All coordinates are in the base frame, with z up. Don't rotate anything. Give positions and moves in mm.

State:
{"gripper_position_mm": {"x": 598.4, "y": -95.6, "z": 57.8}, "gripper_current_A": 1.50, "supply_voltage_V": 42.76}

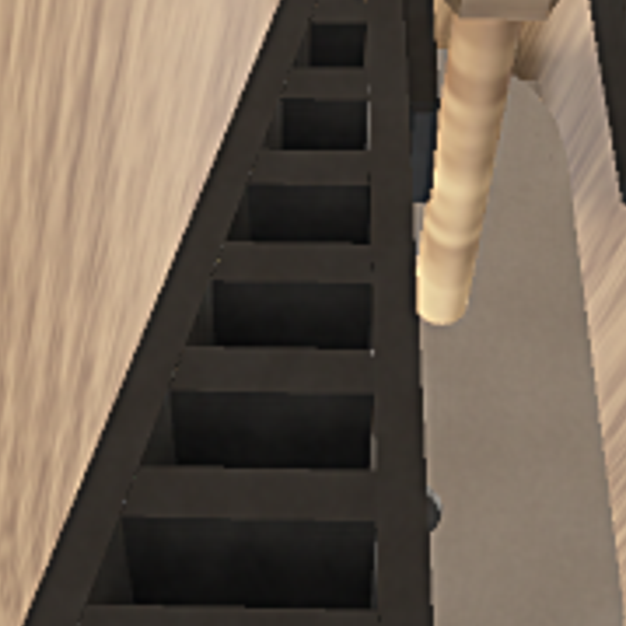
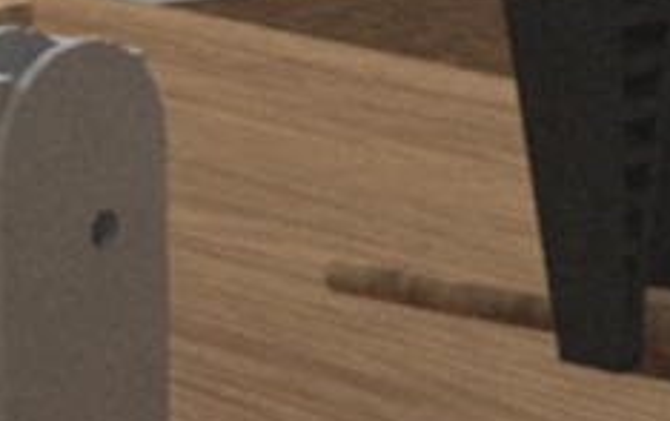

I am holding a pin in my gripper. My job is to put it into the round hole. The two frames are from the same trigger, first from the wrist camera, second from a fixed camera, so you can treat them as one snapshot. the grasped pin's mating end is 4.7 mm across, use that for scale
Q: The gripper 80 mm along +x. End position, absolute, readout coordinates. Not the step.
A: {"x": 678.4, "y": -95.6, "z": 57.8}
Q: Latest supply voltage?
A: 42.76 V
